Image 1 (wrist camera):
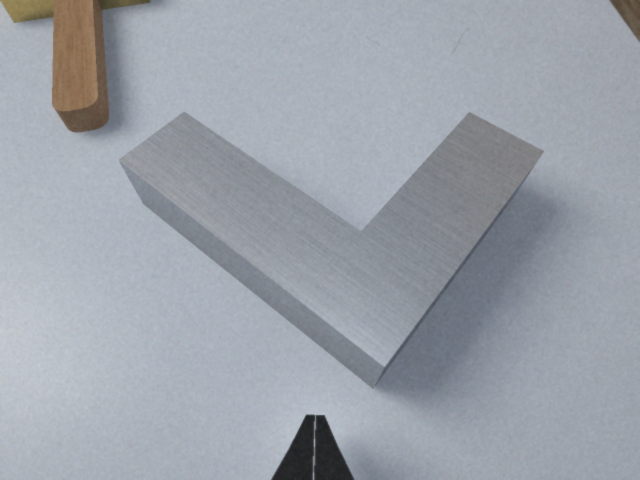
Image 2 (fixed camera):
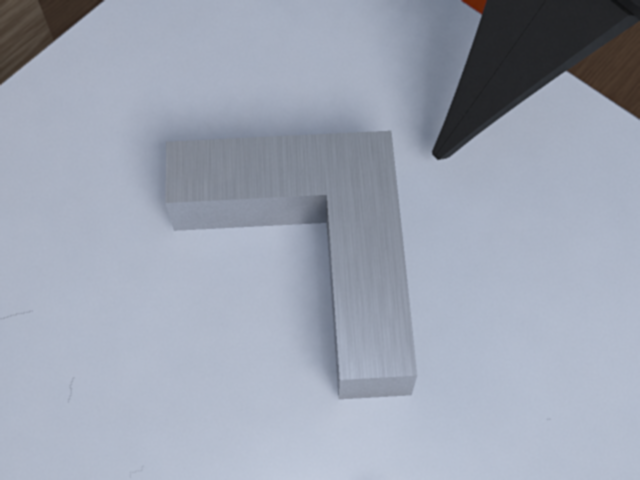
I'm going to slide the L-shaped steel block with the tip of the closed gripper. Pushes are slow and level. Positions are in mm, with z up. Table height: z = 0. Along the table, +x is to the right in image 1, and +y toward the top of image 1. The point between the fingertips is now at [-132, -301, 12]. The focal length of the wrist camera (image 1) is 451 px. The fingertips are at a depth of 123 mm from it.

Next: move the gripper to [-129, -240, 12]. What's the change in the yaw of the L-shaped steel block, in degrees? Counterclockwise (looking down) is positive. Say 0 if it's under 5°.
0

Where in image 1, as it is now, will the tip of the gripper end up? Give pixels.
[326, 234]

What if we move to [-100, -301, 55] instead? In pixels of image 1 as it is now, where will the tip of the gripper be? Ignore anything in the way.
[481, 395]
